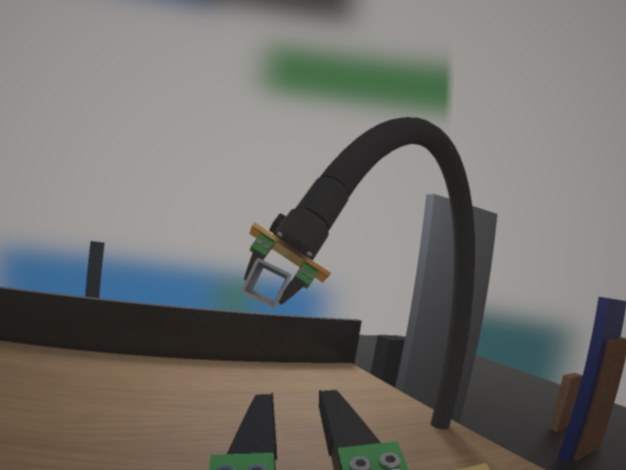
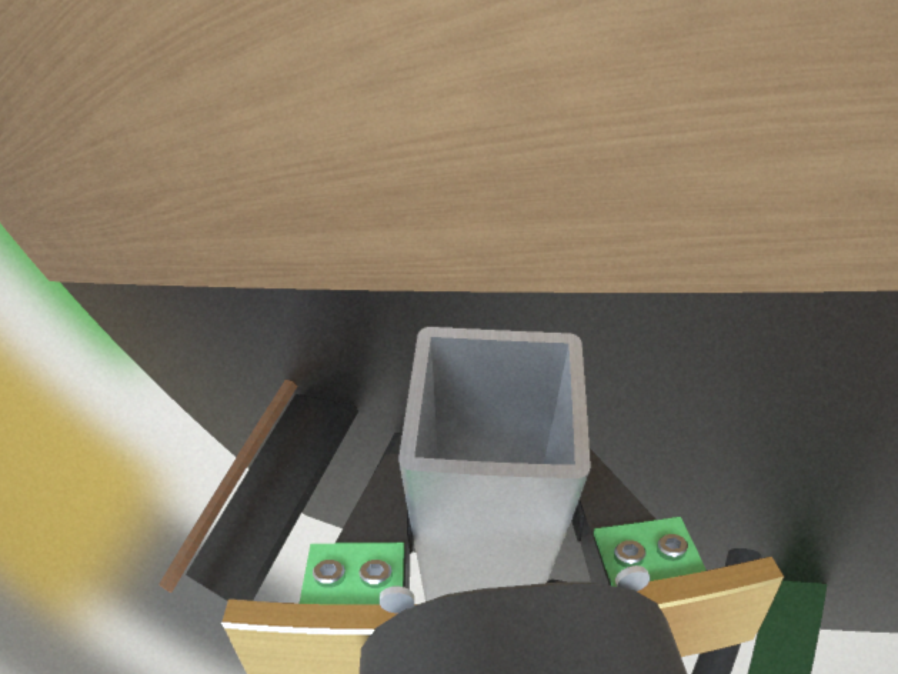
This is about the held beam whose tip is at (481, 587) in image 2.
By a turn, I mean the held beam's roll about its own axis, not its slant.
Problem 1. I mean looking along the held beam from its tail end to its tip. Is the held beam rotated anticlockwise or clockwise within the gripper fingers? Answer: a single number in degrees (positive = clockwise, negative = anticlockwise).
8
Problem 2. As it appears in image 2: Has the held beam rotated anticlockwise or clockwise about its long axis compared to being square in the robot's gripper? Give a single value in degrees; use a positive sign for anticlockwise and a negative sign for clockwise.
-8
